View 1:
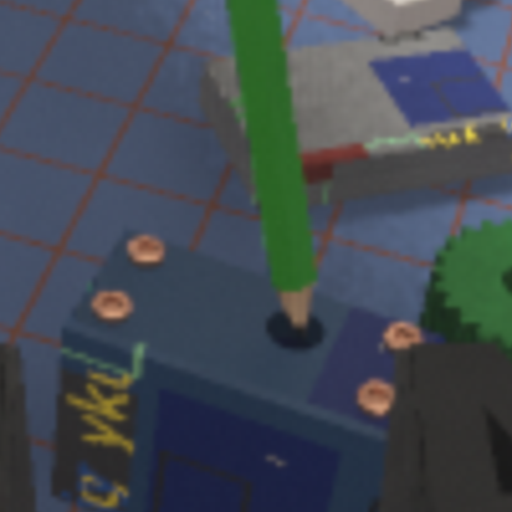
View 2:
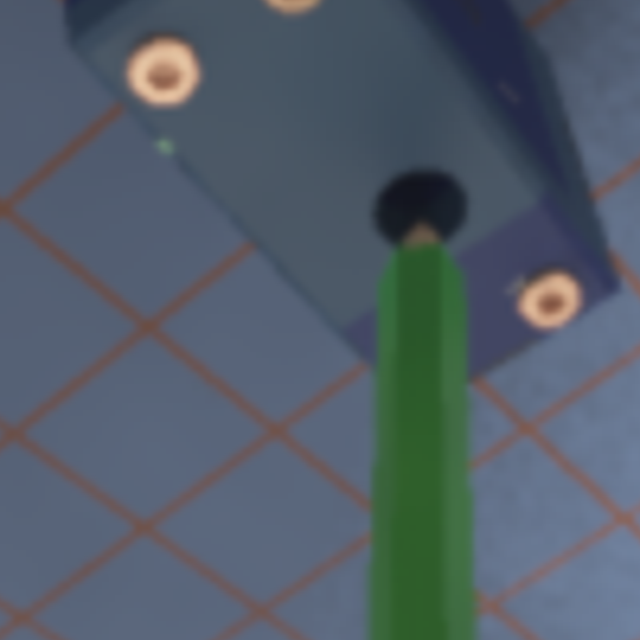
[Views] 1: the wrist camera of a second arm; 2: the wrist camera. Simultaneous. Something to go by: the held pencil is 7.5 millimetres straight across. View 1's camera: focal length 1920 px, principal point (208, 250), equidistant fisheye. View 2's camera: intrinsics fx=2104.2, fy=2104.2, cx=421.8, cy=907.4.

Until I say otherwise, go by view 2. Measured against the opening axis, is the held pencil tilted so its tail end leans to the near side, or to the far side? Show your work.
If it were straight, the held pencil would be seen about 38° from end-on
It's seen about 25° from end-on
Its tail end leans 38 - 25 = 13° to the near side, so its leading end points to the far side
=> Near side
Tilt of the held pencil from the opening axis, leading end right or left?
Right
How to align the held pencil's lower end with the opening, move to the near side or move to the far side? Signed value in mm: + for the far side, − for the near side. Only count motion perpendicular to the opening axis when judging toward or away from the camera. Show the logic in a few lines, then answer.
View 2: leading end at (421, 225), opening at (420, 210)
View 1: leading end at (301, 334), opening at (295, 329)
Let g be the gap along the axis, d the offset away from view 2's camera, and s the offset to the right in view 2
s ≈ -0.2 mm
In view 2 it looks 1.3 mm out along the axis: 0.61 g + 0.79 d = 1.3
In view 1 it looks -0.5 mm out along the axis: 0.71 g - 0.39 d + 0.58 s = -0.5
Solving: g = 0.3 mm, d = 1.4 mm
=> -1.4
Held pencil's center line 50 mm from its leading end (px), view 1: (258, 48)
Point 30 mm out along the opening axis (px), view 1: (324, 177)
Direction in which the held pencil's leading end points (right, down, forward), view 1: [0.14, 0.78, 0.61]
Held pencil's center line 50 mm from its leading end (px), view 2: (421, 523)
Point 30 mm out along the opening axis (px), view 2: (475, 436)
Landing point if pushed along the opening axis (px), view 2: (421, 223)
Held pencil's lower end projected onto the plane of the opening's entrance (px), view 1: (301, 335)
